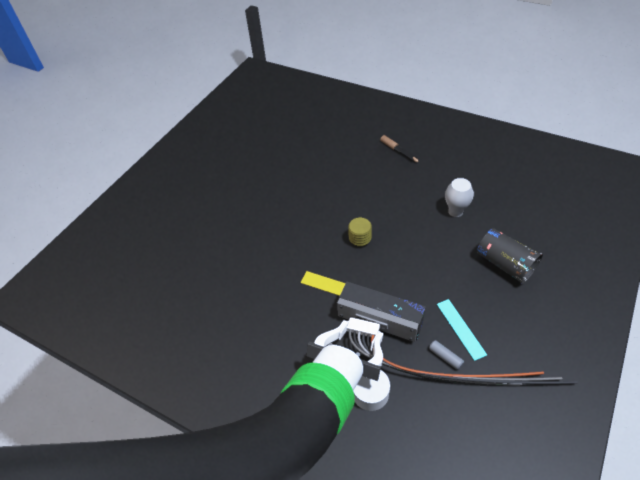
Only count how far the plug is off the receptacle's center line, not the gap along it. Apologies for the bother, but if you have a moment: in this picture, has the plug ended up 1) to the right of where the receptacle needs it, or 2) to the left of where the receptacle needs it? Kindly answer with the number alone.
2

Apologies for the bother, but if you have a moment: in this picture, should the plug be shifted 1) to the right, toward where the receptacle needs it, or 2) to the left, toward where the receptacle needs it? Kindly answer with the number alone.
1

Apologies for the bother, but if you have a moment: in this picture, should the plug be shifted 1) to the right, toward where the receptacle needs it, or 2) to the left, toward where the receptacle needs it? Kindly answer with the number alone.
1

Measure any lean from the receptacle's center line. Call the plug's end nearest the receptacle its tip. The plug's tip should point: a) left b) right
b
